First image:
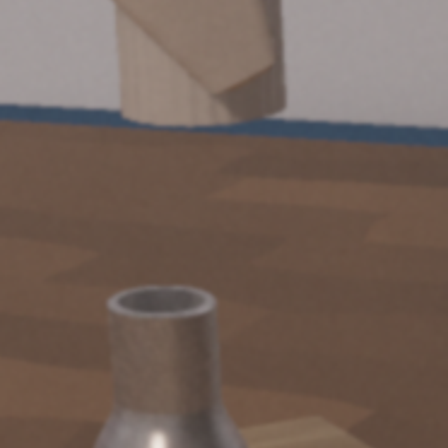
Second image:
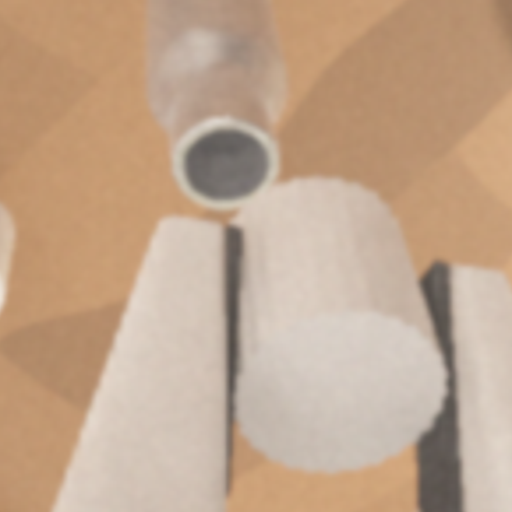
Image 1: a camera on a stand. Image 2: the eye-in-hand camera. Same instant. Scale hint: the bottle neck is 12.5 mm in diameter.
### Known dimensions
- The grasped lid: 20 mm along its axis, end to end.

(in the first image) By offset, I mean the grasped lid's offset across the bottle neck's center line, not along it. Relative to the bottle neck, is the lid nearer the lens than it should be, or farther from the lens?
Nearer

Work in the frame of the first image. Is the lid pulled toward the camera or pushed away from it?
pulled

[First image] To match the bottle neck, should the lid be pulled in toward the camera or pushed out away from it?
Pushed out

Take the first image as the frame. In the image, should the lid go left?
Yes

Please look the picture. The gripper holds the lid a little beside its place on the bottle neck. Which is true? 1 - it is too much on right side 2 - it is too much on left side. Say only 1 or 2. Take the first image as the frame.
1
